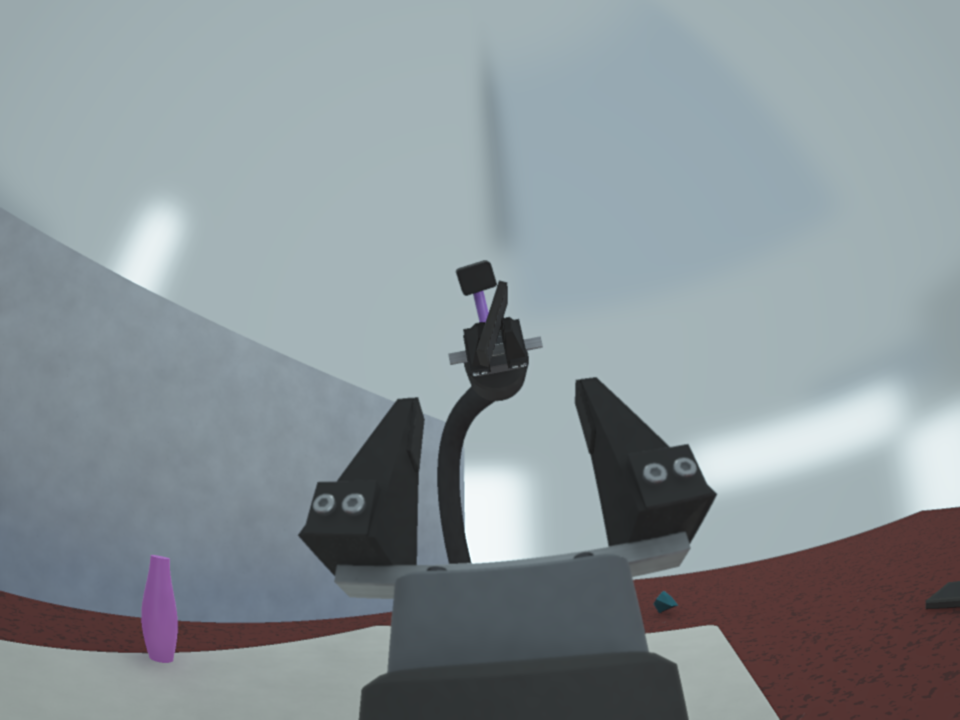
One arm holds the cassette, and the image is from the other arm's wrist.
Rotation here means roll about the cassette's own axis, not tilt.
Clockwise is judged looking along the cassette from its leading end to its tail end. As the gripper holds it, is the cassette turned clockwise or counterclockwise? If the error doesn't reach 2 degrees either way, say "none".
clockwise

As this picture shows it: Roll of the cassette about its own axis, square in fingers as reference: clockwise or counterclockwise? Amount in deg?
27 degrees clockwise
